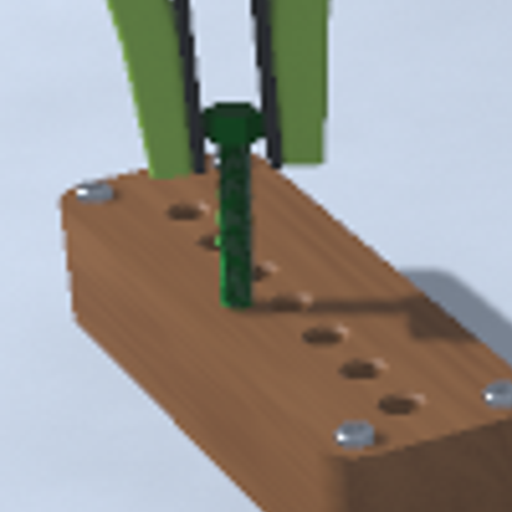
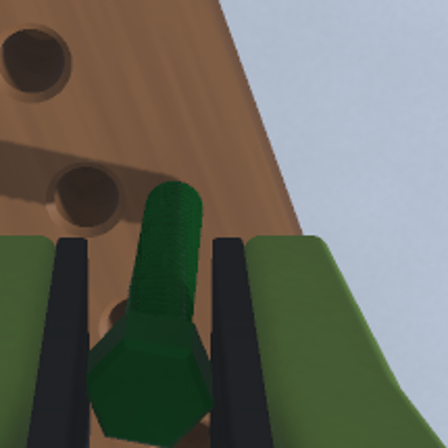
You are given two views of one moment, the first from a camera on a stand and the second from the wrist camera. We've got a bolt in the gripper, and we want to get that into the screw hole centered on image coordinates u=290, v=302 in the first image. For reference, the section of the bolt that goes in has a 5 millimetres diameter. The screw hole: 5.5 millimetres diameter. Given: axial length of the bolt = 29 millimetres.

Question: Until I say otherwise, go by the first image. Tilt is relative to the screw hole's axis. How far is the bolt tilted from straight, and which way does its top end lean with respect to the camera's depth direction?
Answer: 4.2 degrees, top end away from the camera

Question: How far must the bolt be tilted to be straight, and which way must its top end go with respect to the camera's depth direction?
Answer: 4.2 degrees, top end toward the camera

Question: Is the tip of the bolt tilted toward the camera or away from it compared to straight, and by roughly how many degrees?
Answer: Toward the camera, 4.2°

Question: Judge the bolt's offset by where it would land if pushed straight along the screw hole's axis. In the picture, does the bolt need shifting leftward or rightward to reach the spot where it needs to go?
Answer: It needs shifting rightward.

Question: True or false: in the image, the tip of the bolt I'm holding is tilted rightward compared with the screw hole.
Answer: False

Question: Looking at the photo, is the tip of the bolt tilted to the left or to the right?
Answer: To the left.
